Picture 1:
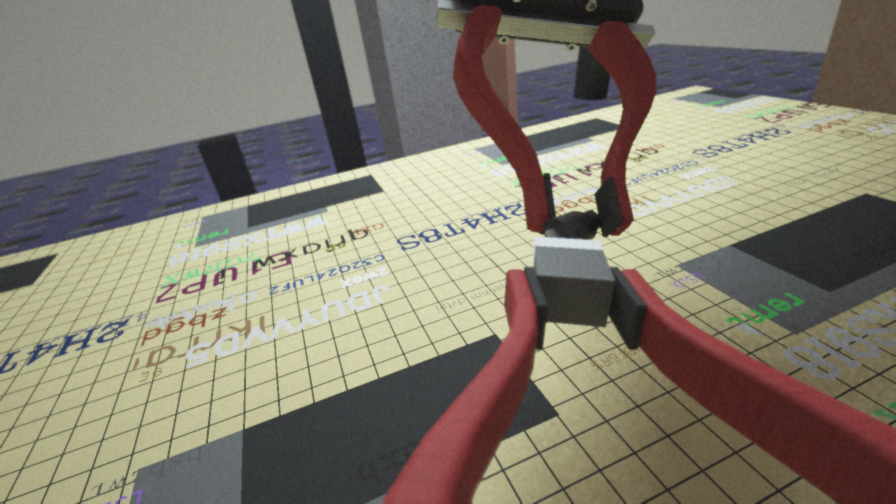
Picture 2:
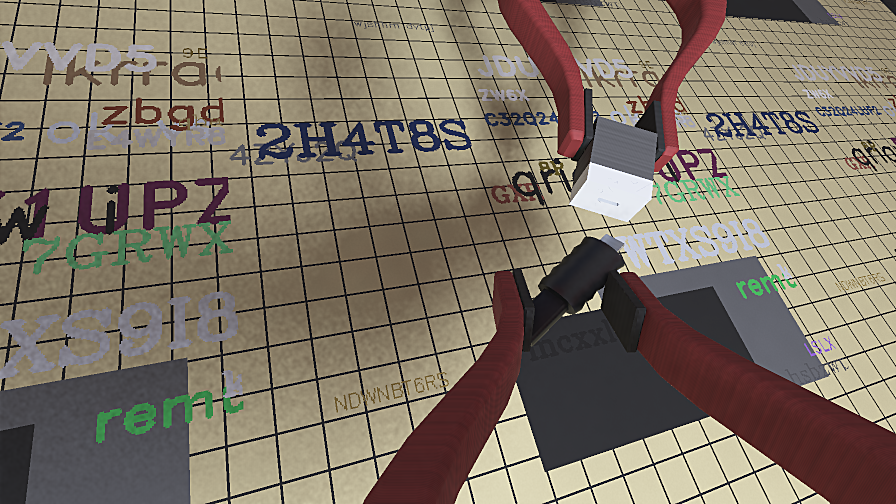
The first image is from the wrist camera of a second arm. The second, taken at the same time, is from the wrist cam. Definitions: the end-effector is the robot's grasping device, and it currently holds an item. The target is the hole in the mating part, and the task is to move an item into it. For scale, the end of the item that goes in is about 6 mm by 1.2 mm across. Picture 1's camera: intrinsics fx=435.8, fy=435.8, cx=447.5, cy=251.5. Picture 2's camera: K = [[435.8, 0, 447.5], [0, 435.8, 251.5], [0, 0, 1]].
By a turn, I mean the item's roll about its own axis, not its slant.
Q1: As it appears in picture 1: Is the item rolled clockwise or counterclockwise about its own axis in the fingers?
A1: Clockwise

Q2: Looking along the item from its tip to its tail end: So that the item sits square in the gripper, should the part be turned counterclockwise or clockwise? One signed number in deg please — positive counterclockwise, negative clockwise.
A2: 25

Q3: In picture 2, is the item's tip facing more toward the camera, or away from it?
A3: Away

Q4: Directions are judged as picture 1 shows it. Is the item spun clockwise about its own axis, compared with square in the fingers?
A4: Yes

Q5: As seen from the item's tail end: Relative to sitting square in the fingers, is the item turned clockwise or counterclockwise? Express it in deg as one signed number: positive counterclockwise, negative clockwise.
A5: 25

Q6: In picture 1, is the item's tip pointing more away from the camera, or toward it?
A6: Toward
